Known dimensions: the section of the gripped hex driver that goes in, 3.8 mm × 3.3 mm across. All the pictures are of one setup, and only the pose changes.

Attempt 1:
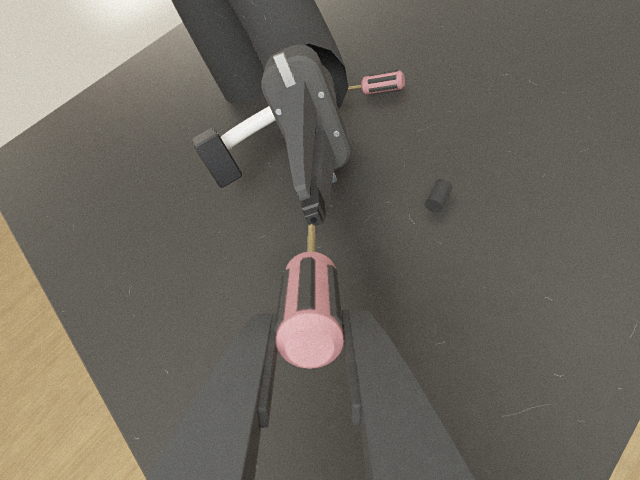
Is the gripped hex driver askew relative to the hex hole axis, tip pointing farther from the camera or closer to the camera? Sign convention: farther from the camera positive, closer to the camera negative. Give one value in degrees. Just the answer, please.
14
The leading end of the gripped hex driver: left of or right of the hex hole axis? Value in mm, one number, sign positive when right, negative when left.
-1.2
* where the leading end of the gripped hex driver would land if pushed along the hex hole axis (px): [311, 215]
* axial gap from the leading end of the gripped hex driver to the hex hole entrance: 10.6 mm

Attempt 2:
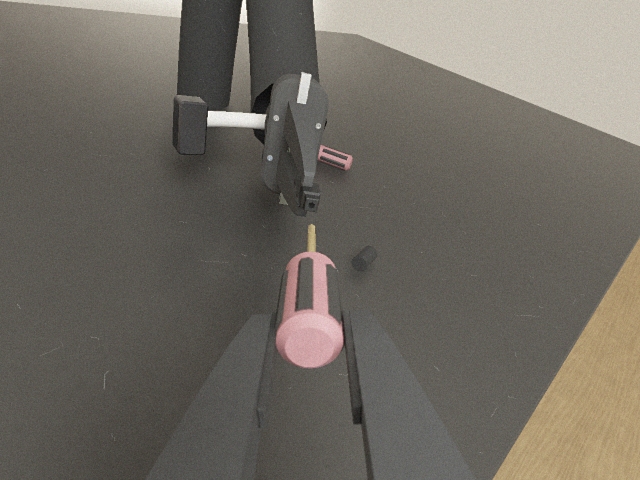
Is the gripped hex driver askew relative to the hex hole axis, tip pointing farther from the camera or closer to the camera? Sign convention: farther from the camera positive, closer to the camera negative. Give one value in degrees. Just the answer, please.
5
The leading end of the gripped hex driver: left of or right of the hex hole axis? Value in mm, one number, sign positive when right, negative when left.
-2.5
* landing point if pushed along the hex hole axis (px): [307, 208]
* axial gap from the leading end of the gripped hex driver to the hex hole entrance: 24.9 mm

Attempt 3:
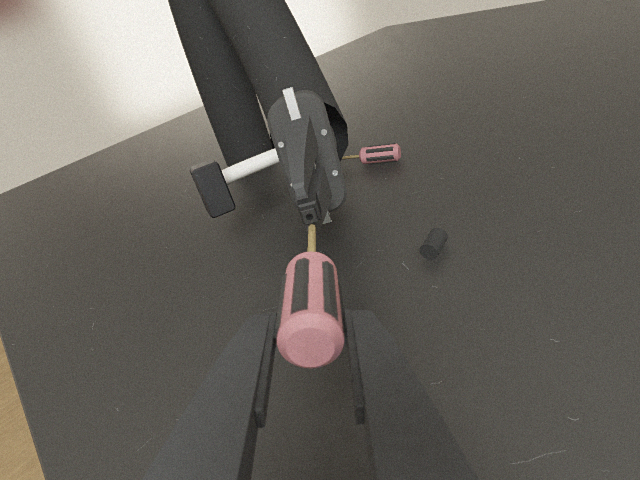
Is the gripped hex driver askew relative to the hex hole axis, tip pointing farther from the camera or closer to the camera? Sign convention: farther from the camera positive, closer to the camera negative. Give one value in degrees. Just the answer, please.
0
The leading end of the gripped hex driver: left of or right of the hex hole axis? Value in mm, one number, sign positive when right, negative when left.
1.5
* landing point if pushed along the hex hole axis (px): [312, 227]
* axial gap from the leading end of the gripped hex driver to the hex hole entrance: 0.2 mm

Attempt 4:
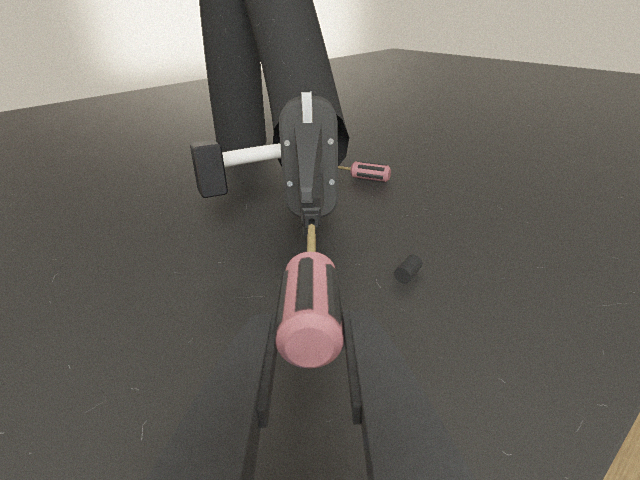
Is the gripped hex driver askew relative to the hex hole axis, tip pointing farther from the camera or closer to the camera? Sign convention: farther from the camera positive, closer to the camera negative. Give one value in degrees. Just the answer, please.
0
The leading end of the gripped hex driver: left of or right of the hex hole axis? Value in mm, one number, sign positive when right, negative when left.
0.0
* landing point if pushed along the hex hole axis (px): [311, 221]
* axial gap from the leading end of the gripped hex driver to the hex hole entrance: 8.2 mm

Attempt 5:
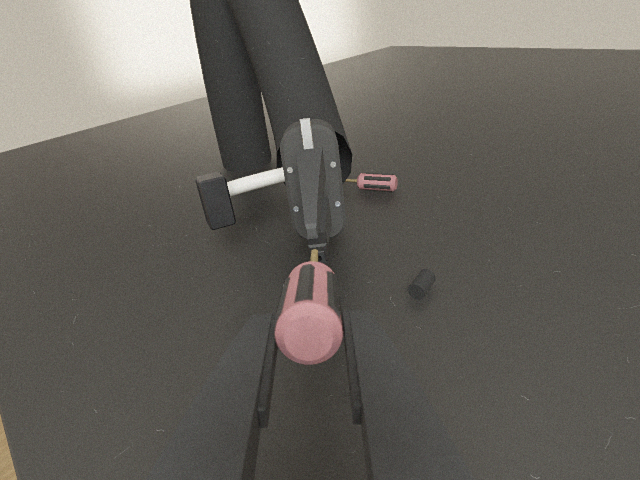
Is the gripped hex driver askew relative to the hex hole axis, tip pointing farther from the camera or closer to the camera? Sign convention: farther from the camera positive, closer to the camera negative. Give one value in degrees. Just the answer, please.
10
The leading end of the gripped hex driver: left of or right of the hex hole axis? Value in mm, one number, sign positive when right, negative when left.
-2.0
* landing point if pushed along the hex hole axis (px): [314, 250]
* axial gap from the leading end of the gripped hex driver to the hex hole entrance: 2.0 mm

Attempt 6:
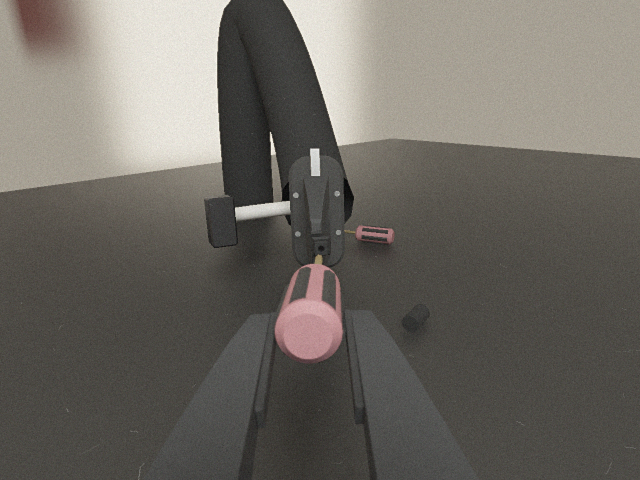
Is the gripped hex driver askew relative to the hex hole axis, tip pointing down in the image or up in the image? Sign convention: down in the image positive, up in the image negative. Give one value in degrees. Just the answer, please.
0
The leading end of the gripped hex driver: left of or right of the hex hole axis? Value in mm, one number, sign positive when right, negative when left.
-1.1
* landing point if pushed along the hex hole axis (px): [319, 252]
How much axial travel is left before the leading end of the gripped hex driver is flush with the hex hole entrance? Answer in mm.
Can't tell exactly from nearly end-on: about 0 to 17 mm. A side view would settle it.

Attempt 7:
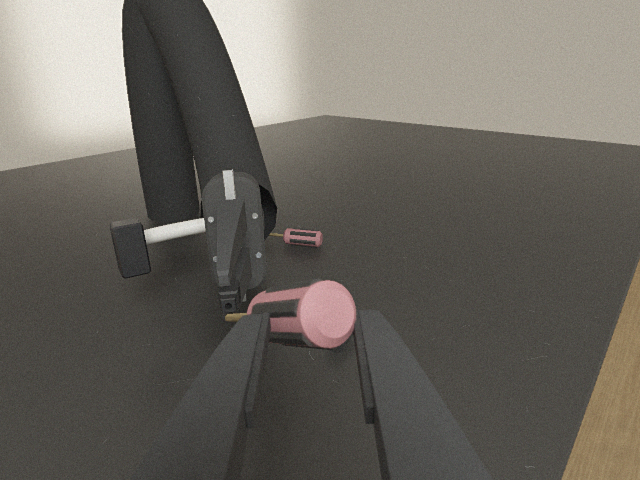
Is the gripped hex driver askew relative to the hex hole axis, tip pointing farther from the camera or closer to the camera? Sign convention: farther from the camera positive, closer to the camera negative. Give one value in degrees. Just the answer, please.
29
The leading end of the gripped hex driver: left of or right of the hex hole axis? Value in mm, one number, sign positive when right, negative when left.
0.7
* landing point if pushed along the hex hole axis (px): [229, 309]
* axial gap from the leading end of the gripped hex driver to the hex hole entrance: 9.9 mm

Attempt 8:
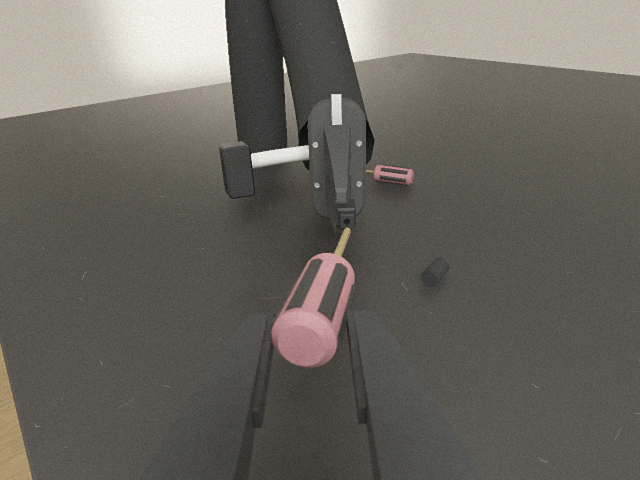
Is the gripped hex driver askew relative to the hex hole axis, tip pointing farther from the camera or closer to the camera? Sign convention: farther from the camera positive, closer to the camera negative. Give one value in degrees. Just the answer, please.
2
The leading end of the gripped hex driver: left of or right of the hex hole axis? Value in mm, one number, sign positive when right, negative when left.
-0.2
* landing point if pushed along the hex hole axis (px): [346, 223]
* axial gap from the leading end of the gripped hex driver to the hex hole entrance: 10.1 mm
